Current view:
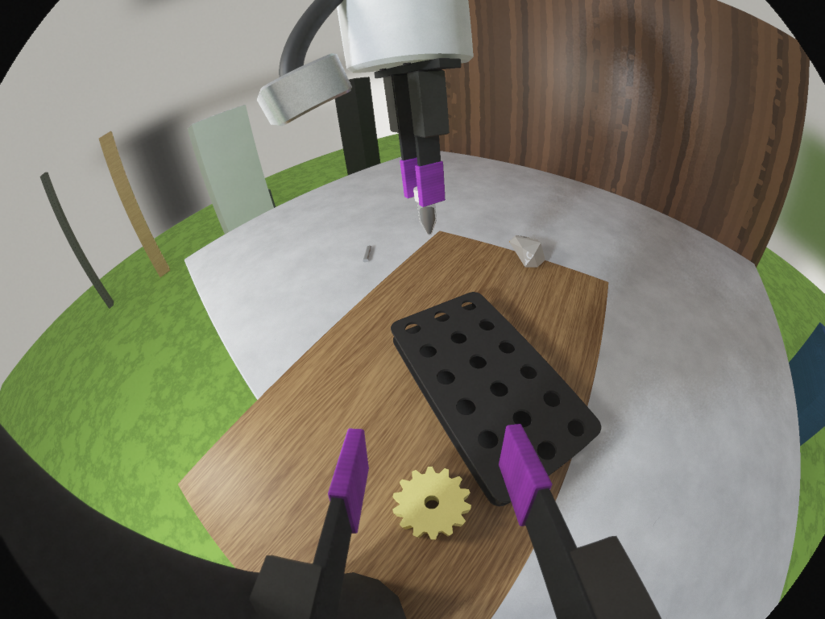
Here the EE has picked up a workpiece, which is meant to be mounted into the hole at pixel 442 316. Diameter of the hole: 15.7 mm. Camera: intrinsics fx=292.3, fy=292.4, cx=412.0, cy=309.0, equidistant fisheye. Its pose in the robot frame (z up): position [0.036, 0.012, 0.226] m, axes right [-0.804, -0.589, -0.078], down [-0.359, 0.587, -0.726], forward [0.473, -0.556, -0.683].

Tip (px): [429, 234]

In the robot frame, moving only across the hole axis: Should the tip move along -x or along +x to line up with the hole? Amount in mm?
13.6 mm -x
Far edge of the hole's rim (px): [441, 310]

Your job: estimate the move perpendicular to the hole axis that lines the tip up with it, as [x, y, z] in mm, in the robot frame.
[-13.6, 4.4, 0.0]

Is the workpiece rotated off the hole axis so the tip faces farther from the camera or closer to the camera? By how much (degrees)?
2.8° closer

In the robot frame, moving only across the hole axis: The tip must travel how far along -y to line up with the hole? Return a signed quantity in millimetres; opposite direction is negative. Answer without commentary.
-4.4

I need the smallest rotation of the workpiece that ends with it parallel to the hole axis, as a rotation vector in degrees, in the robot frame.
[-1, -4, 0]
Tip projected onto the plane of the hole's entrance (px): [433, 308]
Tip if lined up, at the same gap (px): [440, 240]
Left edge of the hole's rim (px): [434, 316]
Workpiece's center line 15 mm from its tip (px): [427, 218]
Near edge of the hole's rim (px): [442, 321]

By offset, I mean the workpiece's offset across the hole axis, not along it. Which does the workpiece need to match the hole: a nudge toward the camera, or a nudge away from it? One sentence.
It needs a nudge toward the camera.

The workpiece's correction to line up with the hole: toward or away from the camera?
Toward
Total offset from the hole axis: 14.3 mm
